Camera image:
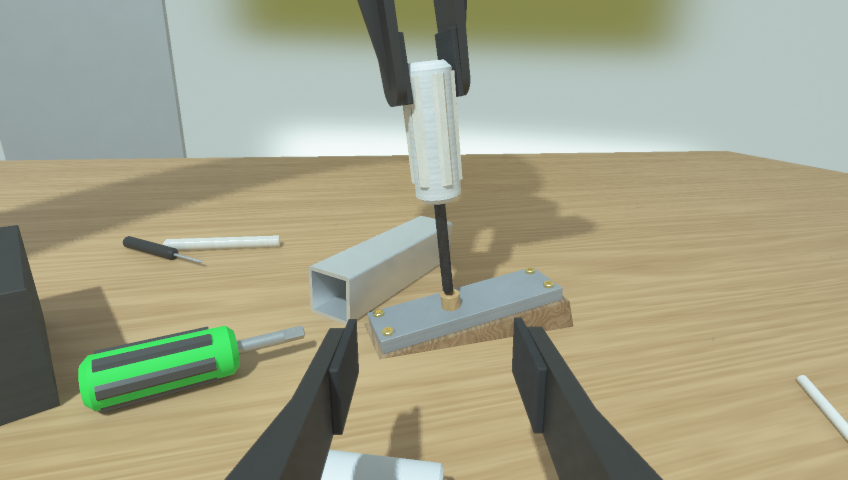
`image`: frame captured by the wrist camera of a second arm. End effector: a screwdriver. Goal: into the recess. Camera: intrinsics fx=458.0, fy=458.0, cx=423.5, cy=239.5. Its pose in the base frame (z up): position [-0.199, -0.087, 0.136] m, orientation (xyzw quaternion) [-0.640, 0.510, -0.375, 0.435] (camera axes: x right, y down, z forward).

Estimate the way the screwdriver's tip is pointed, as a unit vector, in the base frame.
[0.07, -0.13, -0.99]

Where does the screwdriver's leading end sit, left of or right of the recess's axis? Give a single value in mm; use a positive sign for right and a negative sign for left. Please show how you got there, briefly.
Tip at (448, 290), recess at (449, 293)
Gap along the axis ≈ 0.2 mm
Pushed straight in, it lands at (448, 291)
Its miss has a component of 1.5 px left
Scale that way ≈ 1.82 px/mm
Offset = 1.5 / 1.82 = 0.8 mm
So: -0.8

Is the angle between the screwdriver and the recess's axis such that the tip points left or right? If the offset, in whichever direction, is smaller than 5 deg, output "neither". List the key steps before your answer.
Tip at (448, 290)
50 mm back along its center line: (439, 205)
If it were straight, that would be at (438, 205)
The difference has a component of 0.7 px right
At about 1.96 px/mm, that's 0.7 / 1.96 = 0.4 mm
Its back end leans asin(0.4 / 50) = 0° that way
So: neither

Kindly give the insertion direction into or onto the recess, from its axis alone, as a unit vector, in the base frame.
[0.08, -0.14, -0.99]

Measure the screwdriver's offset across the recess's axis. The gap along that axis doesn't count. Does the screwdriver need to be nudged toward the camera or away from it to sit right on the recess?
Toward it

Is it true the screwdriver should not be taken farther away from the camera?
Yes

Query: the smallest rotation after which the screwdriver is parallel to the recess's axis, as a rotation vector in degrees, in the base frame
[0, 0, 0]

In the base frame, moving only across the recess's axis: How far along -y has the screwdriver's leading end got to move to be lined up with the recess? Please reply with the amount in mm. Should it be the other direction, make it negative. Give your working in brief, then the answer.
Move right ≈ 0.8 mm, along [0.19, -0.97, 0.15]
Move farther from the camera ≈ -2.3 mm, along [0.98, 0.20, 0.05]
y: 0.8 × -0.97 + -2.3 × 0.2 = -1.2 mm
So: 1.2

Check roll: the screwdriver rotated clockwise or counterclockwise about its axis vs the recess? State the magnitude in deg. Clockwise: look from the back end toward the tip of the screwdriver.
Hard to tell from this view: probably between 21 deg clockwise and 22 deg counterclockwise. A closer look or another angle would help.
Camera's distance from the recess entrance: 25.3 cm
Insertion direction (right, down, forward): [0.11, 0.91, 0.39]
